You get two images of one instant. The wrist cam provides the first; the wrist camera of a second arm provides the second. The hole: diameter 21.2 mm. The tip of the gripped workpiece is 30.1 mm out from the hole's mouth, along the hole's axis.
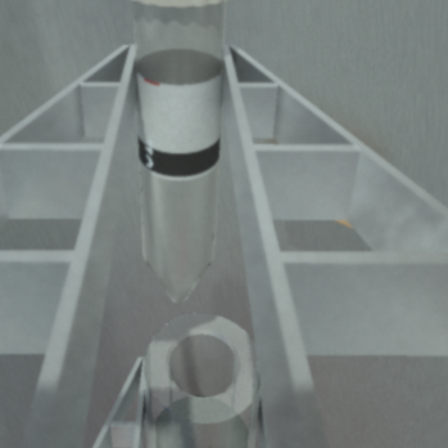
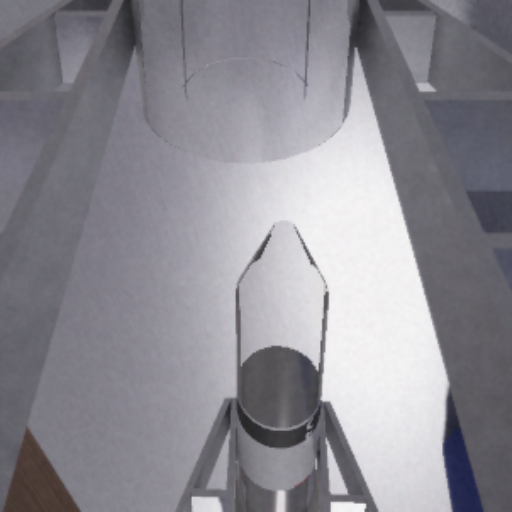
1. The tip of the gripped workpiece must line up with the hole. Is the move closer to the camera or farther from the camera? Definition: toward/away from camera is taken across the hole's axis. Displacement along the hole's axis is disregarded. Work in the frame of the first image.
farther
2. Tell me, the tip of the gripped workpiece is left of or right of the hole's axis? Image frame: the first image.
left
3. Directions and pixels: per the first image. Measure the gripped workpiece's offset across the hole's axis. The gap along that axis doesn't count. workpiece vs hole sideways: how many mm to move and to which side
7.5 mm, right
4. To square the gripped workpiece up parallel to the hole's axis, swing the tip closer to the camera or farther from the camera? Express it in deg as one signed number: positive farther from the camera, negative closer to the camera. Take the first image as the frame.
-1
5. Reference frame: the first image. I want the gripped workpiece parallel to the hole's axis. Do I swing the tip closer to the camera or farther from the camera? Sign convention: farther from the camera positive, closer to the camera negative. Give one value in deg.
-1
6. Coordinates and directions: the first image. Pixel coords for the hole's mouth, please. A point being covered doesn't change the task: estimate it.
(203, 361)
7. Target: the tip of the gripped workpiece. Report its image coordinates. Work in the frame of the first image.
(178, 296)
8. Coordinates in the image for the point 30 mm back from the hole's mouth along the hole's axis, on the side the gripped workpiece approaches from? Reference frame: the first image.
(205, 290)
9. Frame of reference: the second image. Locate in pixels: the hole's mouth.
(245, 94)
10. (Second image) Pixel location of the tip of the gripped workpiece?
(284, 229)
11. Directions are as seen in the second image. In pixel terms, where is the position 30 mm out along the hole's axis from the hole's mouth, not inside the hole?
(245, 219)
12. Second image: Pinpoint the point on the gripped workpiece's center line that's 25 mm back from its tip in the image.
(281, 317)
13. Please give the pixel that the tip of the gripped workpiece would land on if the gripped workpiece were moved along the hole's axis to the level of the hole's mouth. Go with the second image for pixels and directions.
(289, 103)
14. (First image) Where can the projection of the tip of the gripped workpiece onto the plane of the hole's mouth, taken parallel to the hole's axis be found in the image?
(178, 368)
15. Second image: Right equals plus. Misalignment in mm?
7.6 mm
